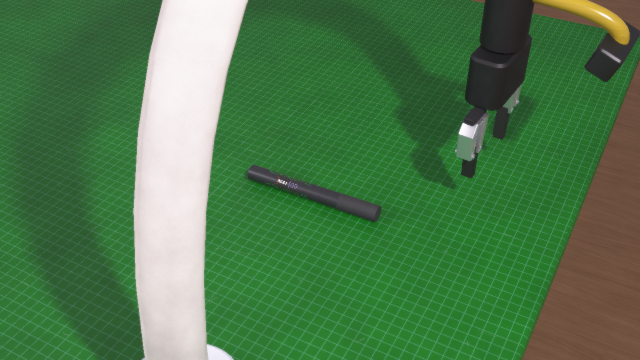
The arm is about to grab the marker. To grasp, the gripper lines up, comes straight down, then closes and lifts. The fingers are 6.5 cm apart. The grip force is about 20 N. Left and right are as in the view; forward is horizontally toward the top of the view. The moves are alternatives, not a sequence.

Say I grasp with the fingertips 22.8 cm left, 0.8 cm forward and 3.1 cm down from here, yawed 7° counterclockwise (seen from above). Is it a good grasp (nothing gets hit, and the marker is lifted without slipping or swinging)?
Yes.

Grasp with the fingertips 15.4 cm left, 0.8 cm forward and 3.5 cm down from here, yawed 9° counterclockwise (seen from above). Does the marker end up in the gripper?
No.

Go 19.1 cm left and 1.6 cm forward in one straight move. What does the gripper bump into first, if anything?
Nothing

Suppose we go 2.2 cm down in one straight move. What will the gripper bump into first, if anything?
Nothing

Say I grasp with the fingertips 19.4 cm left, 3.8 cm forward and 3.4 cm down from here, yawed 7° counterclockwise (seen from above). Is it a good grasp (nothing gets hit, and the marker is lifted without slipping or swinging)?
No

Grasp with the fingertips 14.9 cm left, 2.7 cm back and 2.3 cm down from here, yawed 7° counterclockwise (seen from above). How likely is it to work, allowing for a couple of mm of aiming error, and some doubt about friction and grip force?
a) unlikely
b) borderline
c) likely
a
